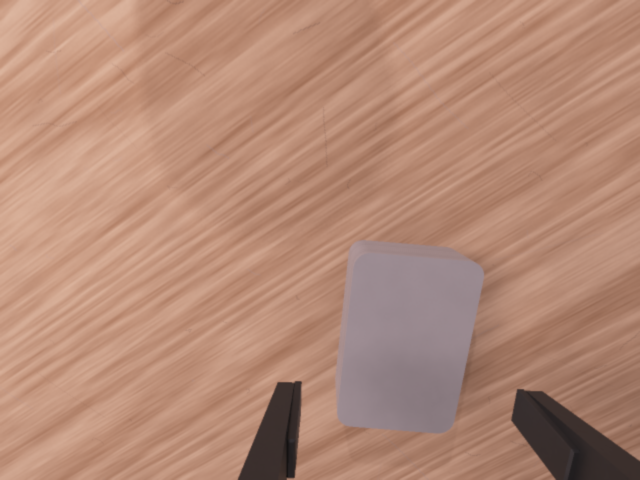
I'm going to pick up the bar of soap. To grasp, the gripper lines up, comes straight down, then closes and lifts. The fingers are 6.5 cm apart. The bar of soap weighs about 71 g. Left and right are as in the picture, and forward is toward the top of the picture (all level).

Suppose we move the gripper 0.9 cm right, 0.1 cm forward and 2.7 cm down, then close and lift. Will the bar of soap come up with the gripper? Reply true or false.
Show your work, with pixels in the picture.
Open fingertips: (329, 345) and (495, 351)
Their height above the table: 2.7 cm
Way in: clear.
Between the pads: nothing. They close 0.5 cm short of it.
Answer: false
